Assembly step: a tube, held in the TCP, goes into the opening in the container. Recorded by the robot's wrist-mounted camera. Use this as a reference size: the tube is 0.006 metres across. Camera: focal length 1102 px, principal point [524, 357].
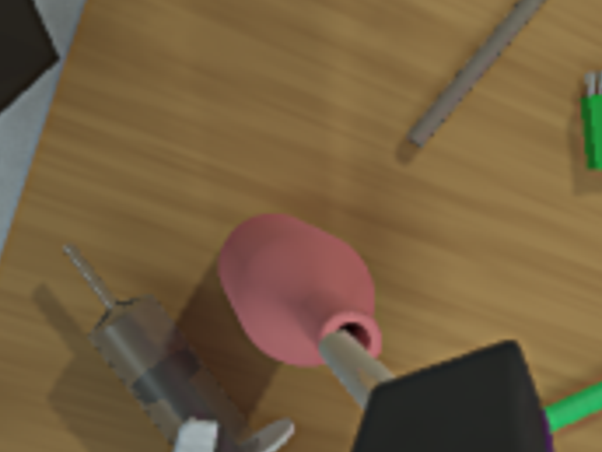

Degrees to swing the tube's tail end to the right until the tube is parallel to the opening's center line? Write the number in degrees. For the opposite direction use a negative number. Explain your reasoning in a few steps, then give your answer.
Tip at [337, 348]
20 mm back along its center line: [358, 370]
If it were straight, that would be at [358, 370]
The difference has a component of 0.0 px to the left
At about 6.76 px/mm, that's 0.0 / 6.76 = 0.0 mm
Its tail end leans asin(0.0 / 20) = 0° that way
=> 0
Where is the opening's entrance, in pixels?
[351, 341]
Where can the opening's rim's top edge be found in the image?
[350, 322]
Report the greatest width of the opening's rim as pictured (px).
39 px
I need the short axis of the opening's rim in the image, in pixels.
38 px
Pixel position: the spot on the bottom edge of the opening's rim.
[351, 360]
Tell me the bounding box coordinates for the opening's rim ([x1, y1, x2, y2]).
[331, 322, 370, 360]
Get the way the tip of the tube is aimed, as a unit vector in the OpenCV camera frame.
[-0.31, -0.17, 0.93]
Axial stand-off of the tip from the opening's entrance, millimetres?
Hard to tell from nearly end-on: about 0 to 17 mm. A look from the side would settle it.
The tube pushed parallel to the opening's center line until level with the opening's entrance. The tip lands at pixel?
[330, 340]
